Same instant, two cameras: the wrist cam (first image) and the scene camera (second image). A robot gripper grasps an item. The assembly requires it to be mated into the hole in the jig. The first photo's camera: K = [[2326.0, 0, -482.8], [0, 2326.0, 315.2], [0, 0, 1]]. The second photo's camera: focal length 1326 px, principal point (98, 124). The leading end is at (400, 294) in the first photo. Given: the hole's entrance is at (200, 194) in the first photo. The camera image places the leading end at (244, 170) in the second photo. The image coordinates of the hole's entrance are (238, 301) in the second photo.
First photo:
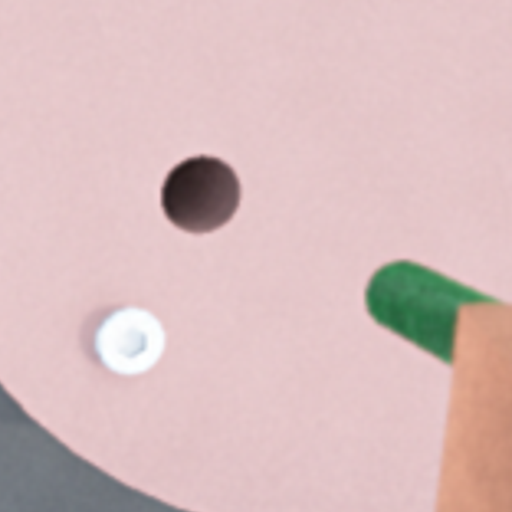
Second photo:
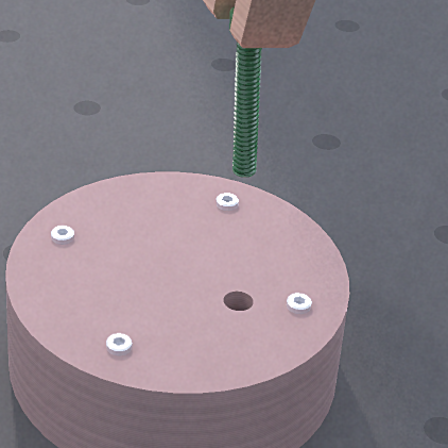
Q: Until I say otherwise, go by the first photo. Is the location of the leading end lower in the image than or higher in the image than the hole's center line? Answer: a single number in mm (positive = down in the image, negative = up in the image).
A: 1.0

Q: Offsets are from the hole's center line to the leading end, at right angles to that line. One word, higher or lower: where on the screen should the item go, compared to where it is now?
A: higher

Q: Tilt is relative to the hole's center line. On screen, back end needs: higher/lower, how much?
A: Lower, 3°

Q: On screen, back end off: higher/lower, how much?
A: Higher, 3°
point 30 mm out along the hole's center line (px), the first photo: (357, 301)
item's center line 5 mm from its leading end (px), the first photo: (430, 310)
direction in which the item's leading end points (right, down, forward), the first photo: [0.06, -0.17, 0.98]
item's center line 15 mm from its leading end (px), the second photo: (247, 95)
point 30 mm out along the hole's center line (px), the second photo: (251, 155)
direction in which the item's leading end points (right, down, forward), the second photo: [0.03, 0.81, 0.59]
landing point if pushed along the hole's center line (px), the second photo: (234, 283)
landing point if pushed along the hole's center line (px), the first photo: (269, 211)

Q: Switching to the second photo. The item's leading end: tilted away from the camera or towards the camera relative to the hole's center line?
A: away
